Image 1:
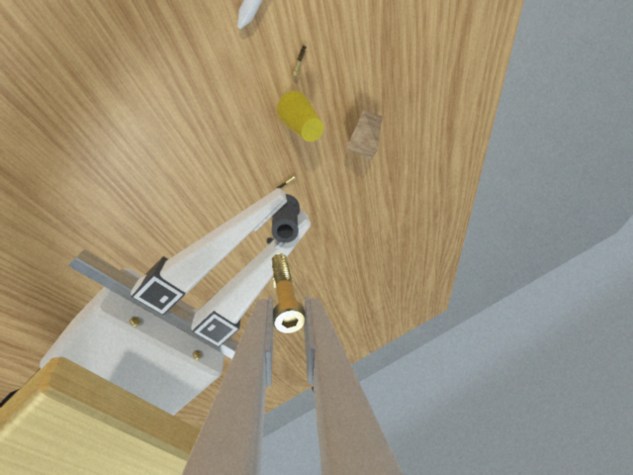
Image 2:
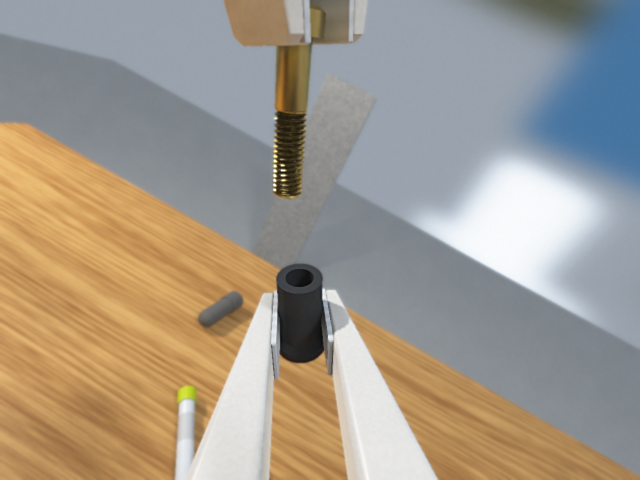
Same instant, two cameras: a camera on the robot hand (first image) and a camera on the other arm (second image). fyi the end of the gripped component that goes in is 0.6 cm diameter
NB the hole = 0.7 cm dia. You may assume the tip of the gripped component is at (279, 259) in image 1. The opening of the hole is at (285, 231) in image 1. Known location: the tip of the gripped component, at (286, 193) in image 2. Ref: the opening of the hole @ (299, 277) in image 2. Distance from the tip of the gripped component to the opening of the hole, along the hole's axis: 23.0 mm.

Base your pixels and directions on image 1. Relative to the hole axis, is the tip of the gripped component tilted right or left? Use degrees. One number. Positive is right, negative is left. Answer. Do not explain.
-6
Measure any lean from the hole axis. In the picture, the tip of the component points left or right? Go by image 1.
left
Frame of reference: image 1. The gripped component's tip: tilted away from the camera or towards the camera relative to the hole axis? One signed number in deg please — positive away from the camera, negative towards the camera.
-1
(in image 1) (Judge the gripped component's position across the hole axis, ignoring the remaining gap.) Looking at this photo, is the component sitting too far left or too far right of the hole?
It's sitting too far left.
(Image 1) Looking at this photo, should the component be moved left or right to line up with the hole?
It should be moved right.
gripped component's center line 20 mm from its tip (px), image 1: (285, 296)
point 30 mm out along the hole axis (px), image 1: (285, 273)
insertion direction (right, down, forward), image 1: [-0.09, -0.51, 0.85]
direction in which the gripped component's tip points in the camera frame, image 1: [-0.20, -0.53, 0.83]
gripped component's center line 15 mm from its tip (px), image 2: (290, 114)
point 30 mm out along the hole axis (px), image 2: (296, 158)
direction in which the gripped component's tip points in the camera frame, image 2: [-0.10, 0.86, 0.51]
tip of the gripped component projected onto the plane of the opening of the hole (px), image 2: (291, 280)
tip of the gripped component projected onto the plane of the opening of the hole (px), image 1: (280, 229)
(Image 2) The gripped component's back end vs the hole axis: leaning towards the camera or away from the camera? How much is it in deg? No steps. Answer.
4 degrees away
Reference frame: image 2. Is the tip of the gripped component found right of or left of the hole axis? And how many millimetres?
2 mm left
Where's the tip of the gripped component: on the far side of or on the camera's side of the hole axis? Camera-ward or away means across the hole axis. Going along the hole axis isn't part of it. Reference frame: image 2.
camera's side
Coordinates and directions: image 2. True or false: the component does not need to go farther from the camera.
False
